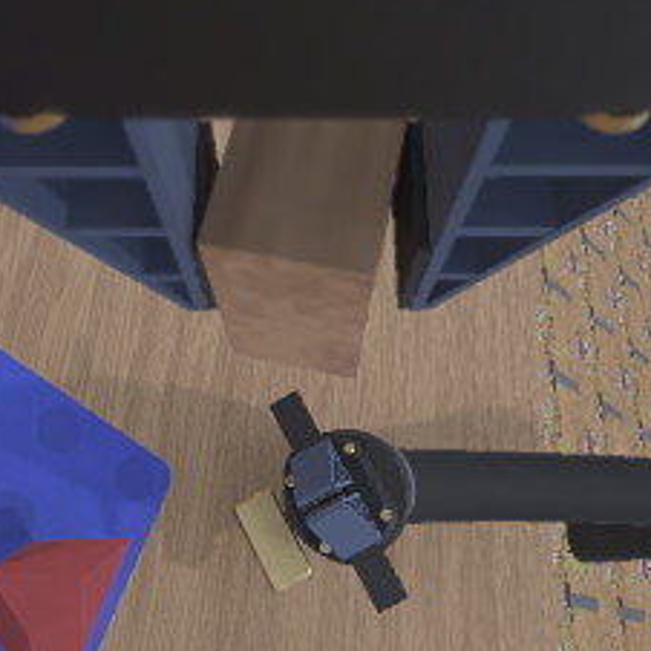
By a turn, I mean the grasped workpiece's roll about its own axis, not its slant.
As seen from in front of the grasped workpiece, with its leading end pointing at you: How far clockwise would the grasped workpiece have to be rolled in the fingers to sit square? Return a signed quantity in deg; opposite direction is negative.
13
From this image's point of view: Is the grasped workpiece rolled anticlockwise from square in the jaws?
No
